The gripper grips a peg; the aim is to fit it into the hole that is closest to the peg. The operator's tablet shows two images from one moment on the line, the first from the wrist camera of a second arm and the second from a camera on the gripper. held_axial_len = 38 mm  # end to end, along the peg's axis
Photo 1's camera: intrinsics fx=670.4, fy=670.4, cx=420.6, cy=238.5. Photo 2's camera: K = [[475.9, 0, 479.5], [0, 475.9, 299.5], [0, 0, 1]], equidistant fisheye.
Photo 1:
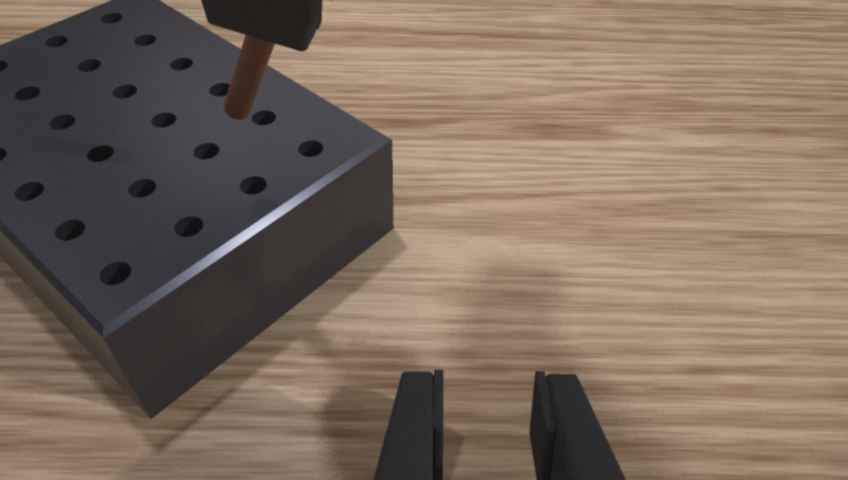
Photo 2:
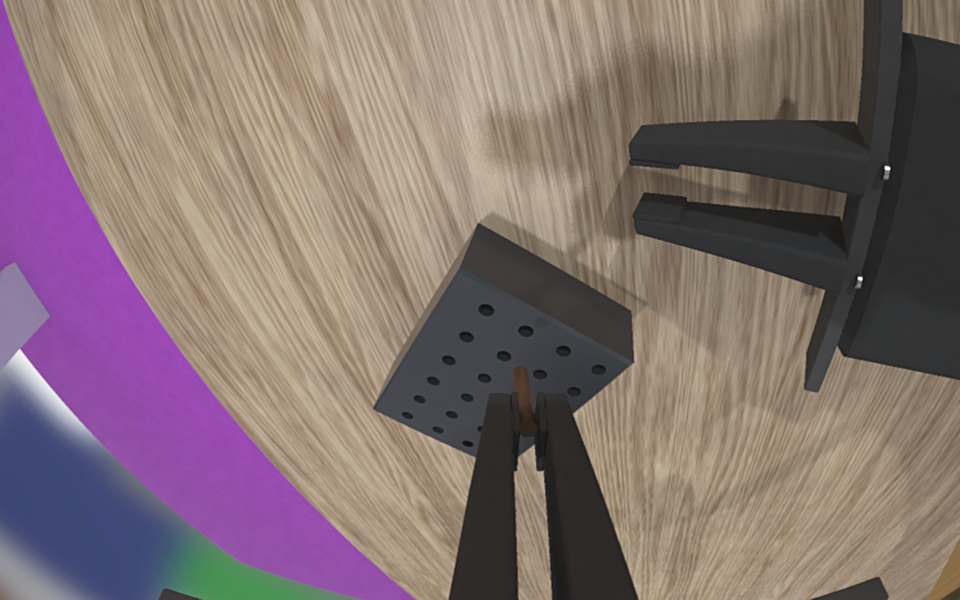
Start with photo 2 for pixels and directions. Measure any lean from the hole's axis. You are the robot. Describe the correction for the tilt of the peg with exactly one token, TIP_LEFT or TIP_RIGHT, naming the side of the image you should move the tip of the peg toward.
TIP_RIGHT

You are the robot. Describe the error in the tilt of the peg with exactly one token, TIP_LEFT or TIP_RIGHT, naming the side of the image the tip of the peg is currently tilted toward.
TIP_LEFT

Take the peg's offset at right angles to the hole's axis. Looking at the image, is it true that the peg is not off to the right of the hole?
No

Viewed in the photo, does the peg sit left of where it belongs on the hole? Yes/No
No

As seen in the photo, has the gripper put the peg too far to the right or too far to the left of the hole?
It has put it too far to the right.

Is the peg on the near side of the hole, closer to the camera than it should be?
Yes

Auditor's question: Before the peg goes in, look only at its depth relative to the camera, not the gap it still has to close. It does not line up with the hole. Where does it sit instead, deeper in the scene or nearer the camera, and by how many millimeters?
Nearer the camera, 0.8 mm

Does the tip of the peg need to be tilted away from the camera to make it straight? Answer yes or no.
no
